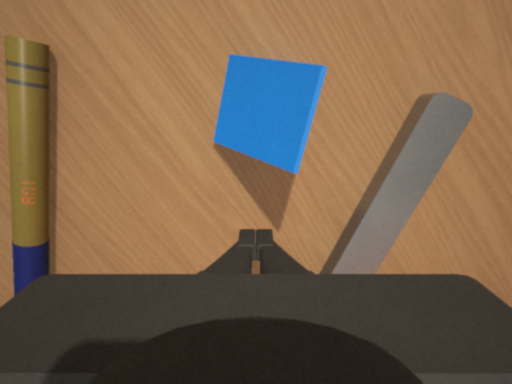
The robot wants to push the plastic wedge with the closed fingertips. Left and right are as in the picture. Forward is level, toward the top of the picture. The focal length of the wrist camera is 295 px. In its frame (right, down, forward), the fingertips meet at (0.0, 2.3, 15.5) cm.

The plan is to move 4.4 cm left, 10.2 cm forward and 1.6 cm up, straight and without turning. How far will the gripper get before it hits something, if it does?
All the way
